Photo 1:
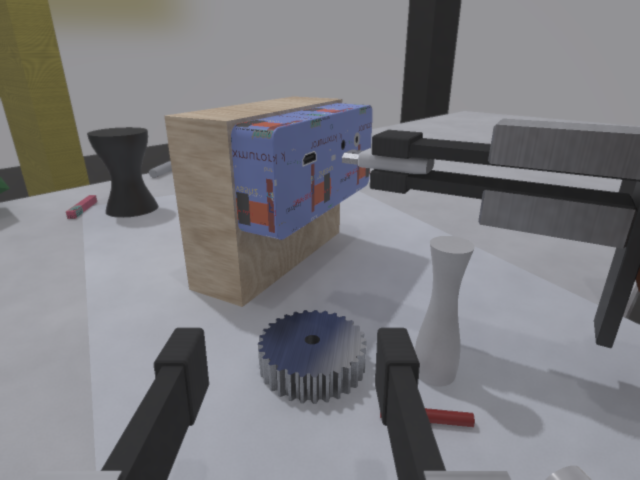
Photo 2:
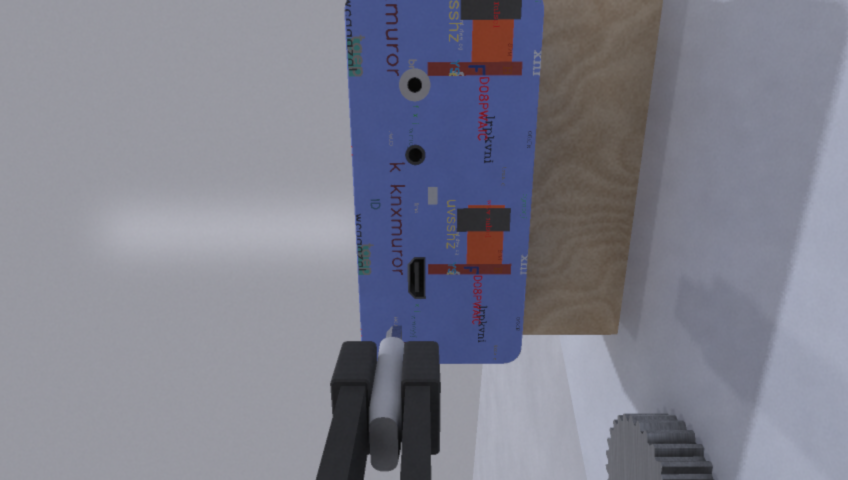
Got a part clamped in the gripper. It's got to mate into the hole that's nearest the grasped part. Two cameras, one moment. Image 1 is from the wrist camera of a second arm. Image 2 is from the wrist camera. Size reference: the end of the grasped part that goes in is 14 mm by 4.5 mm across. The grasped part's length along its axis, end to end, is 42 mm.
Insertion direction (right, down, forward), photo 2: [0.00, -0.32, 0.95]
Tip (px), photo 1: (347, 155)
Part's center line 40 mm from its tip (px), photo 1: (426, 164)
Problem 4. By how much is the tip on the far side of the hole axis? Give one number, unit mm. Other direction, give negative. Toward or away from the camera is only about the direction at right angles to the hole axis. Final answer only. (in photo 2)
10.8
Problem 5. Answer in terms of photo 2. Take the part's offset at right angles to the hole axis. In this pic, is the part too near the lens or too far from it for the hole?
Too far
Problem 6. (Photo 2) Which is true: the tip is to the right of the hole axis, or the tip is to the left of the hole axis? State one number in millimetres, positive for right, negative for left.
-5.5
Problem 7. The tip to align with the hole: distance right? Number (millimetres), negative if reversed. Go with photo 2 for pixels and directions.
5.5
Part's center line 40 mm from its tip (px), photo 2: (384, 438)
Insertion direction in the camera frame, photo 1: [-0.88, -0.19, 0.44]
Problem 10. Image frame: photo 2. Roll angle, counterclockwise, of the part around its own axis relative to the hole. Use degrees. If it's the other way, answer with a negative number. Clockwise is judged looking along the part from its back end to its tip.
-0.3
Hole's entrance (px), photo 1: (309, 158)
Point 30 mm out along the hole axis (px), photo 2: (415, 318)
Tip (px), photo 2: (394, 345)
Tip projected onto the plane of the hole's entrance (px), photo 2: (399, 304)
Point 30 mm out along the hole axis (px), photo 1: (359, 164)
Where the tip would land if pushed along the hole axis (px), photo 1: (300, 150)
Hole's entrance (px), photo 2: (416, 278)
